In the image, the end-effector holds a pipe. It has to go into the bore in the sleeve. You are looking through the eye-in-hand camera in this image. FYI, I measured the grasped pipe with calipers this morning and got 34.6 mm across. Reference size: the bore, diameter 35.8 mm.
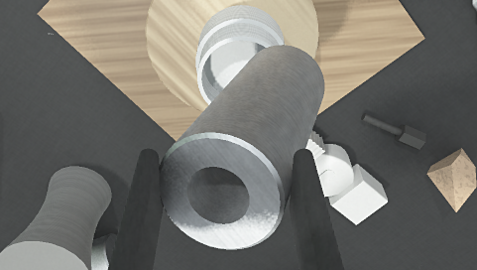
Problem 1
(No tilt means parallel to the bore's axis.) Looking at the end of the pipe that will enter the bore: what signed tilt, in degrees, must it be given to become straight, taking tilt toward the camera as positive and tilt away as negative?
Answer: 8°
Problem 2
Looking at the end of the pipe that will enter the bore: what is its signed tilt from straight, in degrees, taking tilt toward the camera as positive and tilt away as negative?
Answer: -8°
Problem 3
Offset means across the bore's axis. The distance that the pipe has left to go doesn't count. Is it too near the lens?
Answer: Yes
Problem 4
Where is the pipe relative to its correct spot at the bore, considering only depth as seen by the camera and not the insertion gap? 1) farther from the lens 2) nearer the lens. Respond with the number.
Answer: 2
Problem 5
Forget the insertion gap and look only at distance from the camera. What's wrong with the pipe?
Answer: Too close to the camera.
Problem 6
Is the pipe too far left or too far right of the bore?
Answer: right
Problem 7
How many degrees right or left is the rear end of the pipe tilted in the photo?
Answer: 14° left.
